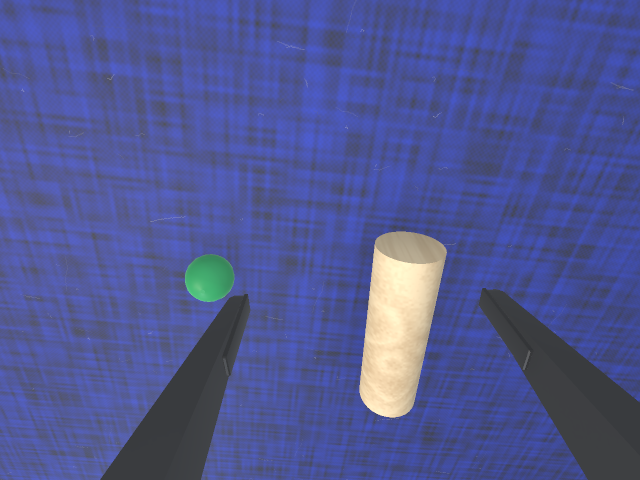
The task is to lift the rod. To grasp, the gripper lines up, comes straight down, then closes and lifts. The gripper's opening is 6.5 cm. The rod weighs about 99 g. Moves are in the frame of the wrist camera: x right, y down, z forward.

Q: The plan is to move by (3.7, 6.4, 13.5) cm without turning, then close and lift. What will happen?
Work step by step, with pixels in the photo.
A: Open fingertips: (343, 358) and (438, 356)
Their height above the table: 2.6 cm
Way in: clear.
The fingers overlap it by 1.6 cm from their tips.
Width at the pads: 3.9 cm
Once gripped, the pads press on it about 15° from head-on.
Weight: about 99 g
Center of mass: (396, 328), 2.1 cm horizontally from the middle of where it's gripped
The pads can hold that.
Answer: It's held firmly, and lifts cleanly.
